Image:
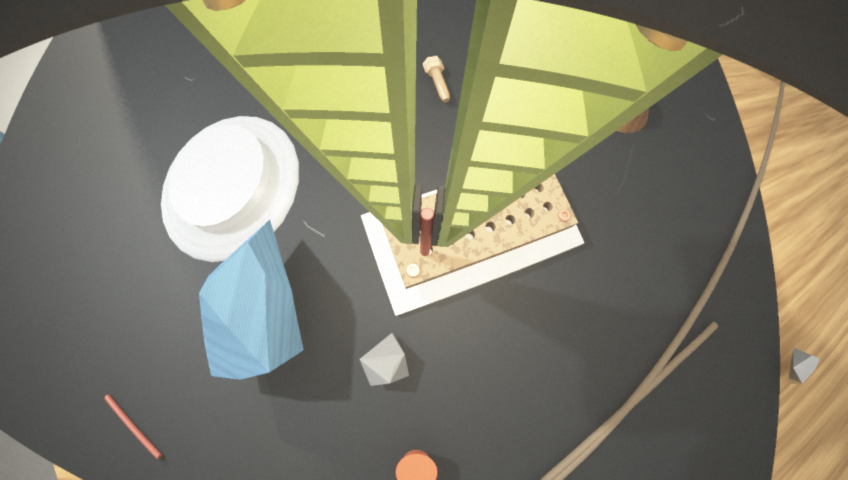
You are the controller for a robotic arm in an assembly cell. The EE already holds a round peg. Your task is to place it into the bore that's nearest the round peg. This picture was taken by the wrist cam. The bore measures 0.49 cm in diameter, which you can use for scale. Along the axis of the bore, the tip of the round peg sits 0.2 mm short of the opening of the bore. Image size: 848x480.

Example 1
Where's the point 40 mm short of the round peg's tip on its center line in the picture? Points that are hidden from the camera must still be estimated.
(426, 222)
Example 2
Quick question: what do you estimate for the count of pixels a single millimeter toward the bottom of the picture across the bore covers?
2.2
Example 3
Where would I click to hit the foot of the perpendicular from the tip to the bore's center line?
(427, 249)
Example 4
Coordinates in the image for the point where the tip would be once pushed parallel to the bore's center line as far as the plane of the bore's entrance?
(424, 251)
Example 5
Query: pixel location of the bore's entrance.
(427, 249)
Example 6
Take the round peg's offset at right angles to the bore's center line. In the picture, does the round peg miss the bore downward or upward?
It misses downward in the picture.
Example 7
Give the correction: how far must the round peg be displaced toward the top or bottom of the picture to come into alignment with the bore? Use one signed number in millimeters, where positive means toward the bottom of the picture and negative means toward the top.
-1 mm
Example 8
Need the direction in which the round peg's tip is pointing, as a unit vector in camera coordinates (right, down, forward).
[-0.02, 0.27, 0.96]
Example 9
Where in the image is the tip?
(424, 251)
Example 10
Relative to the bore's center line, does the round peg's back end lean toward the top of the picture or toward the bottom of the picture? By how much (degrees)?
0 degrees
